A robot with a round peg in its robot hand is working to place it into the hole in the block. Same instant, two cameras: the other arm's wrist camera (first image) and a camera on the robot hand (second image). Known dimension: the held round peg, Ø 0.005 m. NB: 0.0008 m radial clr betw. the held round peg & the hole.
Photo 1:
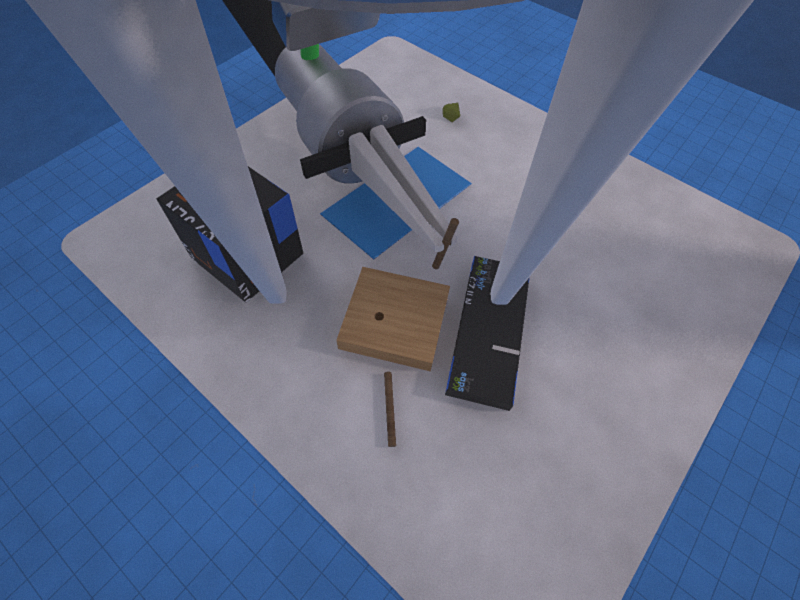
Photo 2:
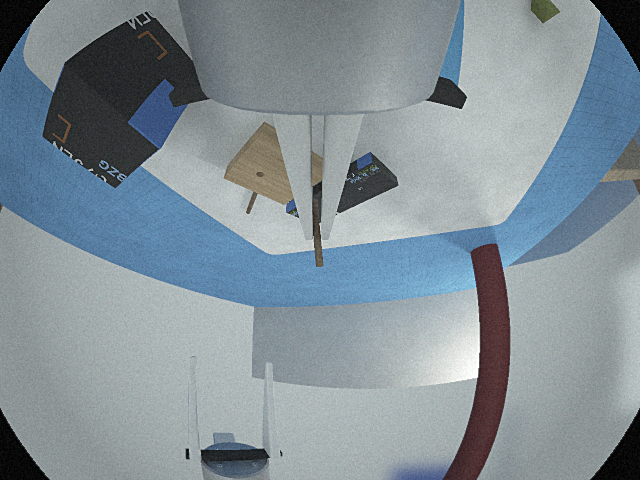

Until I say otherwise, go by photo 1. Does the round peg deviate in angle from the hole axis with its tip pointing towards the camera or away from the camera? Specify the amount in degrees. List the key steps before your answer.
Tip at (435, 266)
30 mm back along its center line: (447, 239)
If it were straight, that would be at (440, 236)
The difference has a component of 1.7 px towards the camera
At about 1.31 px/mm, that's 1.7 / 1.31 = 1.3 mm
Its tail end leans asin(1.3 / 30) = 2° that way, so its tip points away from the camera
So: 2° away
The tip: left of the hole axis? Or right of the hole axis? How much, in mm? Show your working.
Tip at (435, 266), hole at (379, 316)
Gap along the axis ≈ 27.2 mm
Pushed straight in, it lands at (432, 288)
Its miss has a component of 50.5 px right
Scale that way ≈ 1.45 px/mm
Offset = 50.5 / 1.45 = 34.8 mm
So: 34.8 mm right
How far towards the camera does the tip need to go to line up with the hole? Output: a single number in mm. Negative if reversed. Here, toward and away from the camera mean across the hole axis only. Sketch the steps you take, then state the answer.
Photo 1: tip at (435, 266), hole at (379, 316)
Photo 2: tip at (313, 200), hole at (260, 174)
Let g be the gap along the axis, d the offset away from photo 1's camera, and s the offset to the right in photo 1
s ≈ 34.9 mm
In photo 1 it looks 32.3 mm out along the axis: 0.49 g + 0.87 d - 0.1 s = 32.3
In photo 2 it looks 11.2 mm out along the axis: 0.78 g - 0.61 d + 0.16 s = 11.2
Solving: g = 27.3 mm, d = 25.7 mm
So: 25.7
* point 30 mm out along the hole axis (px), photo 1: (378, 292)
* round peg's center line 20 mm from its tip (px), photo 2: (316, 226)
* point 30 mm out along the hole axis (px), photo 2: (254, 205)
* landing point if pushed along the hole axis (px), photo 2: (314, 171)
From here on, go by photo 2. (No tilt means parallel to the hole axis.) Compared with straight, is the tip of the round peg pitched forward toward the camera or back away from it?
The tip is pitched forward toward the camera.
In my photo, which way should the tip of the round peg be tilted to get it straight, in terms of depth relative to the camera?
Away from the camera
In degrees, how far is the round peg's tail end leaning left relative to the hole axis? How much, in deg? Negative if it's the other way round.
-6
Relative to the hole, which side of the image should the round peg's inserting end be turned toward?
Right
